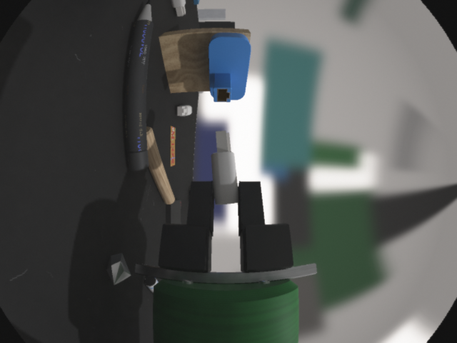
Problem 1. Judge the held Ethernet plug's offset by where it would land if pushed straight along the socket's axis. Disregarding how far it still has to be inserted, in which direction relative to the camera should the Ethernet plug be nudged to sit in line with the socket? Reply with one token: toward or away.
toward
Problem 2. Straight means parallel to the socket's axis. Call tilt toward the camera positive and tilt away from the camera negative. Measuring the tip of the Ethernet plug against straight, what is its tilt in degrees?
+15°
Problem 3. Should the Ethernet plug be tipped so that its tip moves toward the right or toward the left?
Its tip should move toward the right.
